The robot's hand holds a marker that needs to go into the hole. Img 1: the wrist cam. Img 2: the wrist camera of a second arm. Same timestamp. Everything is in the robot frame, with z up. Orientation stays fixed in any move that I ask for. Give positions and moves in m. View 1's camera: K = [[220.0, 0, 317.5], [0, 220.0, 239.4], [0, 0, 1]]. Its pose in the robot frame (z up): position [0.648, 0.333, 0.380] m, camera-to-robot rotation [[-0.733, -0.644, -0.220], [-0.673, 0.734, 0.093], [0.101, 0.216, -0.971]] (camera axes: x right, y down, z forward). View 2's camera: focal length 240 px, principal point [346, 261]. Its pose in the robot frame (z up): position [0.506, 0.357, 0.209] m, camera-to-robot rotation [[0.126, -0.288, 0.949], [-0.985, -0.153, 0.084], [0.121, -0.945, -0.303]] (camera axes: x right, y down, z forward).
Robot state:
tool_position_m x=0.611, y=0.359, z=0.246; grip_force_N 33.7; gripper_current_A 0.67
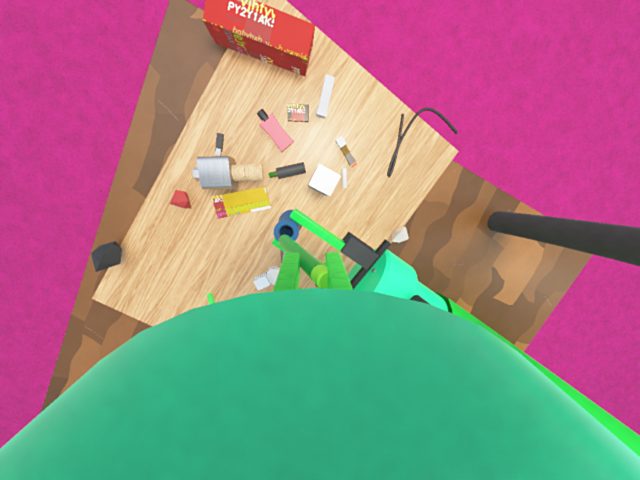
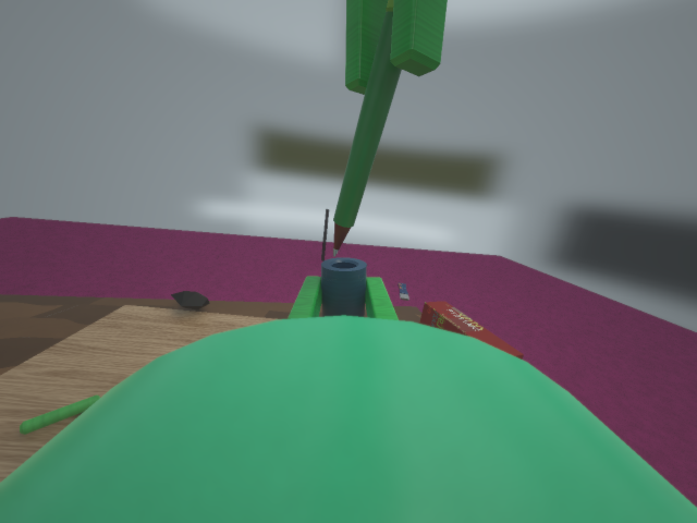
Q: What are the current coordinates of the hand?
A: x=0.611, y=0.359, z=0.246
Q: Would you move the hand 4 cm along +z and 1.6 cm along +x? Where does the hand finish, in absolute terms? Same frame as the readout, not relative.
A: x=0.627, y=0.359, z=0.286
